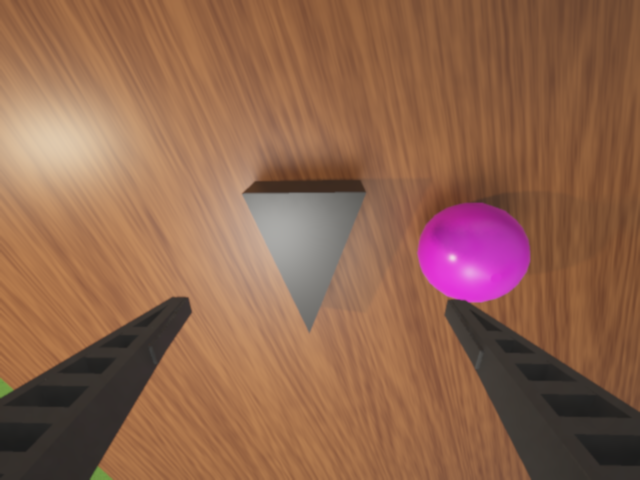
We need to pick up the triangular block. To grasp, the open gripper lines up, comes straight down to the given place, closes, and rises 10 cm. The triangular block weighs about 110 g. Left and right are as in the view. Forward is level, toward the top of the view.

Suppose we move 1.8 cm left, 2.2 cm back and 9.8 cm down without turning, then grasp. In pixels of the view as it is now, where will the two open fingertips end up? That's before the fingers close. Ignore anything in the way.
[232, 244] and [361, 245]

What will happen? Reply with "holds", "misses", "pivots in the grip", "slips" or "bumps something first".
holds

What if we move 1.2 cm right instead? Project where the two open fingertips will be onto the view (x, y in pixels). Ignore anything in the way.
[224, 305] and [480, 307]

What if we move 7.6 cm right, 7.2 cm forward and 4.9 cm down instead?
[392, 89] and [622, 87]

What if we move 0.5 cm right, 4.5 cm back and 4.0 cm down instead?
[246, 325] and [412, 327]

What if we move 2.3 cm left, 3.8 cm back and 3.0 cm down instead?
[186, 328] and [365, 330]
